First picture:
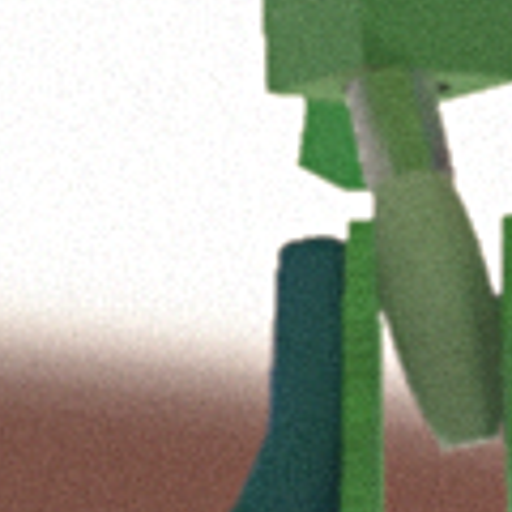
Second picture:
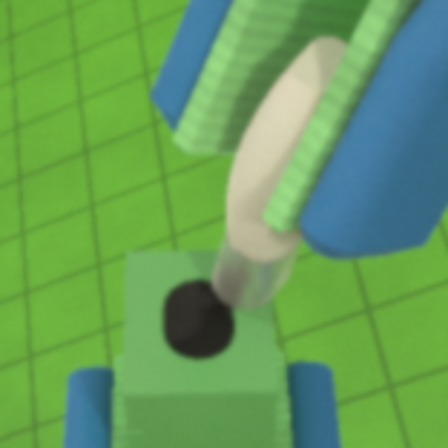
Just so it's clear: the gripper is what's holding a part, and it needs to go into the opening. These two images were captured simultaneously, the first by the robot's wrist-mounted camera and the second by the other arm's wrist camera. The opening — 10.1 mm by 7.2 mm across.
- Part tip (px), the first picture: [390, 82]
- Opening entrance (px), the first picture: [397, 88]
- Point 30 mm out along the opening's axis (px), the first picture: [415, 439]
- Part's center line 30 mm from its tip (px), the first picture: [472, 443]
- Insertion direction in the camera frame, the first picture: [-0.05, -0.99, 0.10]
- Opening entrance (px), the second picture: [198, 318]
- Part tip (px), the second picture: [250, 275]
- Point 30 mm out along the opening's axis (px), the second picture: [192, 89]
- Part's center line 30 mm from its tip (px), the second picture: [324, 63]
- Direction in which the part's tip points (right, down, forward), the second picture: [-0.16, 0.50, 0.85]
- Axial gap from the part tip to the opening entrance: 1 mm
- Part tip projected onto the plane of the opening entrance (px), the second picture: [250, 280]
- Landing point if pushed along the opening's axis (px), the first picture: [390, 73]

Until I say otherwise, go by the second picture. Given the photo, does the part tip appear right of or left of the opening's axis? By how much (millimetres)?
Right, 5 mm

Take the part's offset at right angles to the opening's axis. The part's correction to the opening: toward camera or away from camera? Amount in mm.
Toward camera, 5 mm.

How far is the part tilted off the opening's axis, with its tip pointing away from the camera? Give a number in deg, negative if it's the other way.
4

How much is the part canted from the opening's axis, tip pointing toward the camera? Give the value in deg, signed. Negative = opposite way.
-4

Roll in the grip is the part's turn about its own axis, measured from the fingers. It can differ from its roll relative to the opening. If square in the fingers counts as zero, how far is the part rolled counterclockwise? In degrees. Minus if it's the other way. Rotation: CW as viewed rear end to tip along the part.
18

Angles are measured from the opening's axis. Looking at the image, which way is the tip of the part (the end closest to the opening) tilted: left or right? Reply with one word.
left

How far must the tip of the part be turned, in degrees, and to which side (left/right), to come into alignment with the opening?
10 degrees, right

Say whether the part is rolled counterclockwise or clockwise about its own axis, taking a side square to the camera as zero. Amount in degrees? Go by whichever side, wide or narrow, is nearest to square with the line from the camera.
Clockwise, 17 deg

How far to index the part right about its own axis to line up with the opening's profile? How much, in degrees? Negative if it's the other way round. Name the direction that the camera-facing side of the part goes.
35

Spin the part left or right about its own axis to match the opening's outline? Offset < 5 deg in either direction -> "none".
Right

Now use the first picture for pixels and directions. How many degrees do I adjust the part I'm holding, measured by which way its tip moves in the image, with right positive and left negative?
10°
